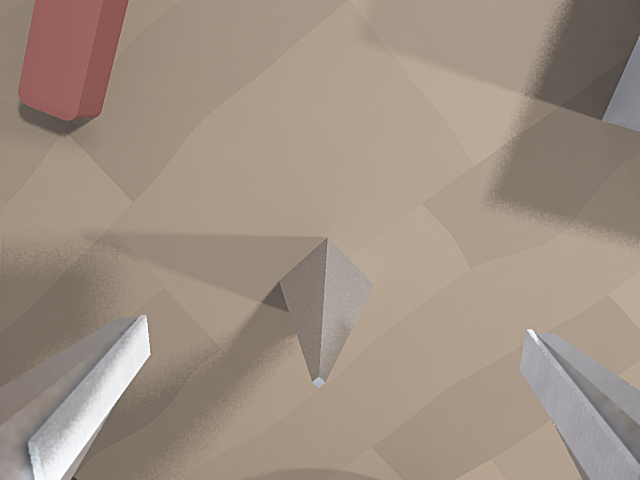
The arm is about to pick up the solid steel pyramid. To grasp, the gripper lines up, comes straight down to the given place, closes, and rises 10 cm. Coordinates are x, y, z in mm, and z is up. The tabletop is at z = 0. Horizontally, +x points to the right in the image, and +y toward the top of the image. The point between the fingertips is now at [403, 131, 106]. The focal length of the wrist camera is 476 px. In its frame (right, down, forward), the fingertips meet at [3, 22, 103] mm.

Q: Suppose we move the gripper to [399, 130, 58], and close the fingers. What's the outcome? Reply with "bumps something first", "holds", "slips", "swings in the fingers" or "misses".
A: misses

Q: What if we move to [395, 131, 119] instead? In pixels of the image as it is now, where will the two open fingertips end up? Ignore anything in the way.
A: [80, 368] and [505, 386]

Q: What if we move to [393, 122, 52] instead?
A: [184, 279] and [429, 287]

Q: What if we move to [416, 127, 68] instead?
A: [244, 287] and [521, 297]

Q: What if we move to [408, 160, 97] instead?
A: [171, 195] and [549, 206]
